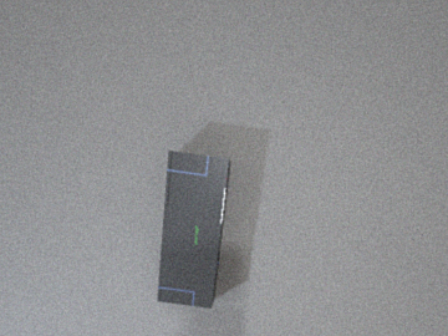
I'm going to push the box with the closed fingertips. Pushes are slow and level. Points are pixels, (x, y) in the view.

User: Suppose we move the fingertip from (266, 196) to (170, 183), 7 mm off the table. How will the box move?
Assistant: It slides, and turns counterclockwise by about 45° (seen from above).
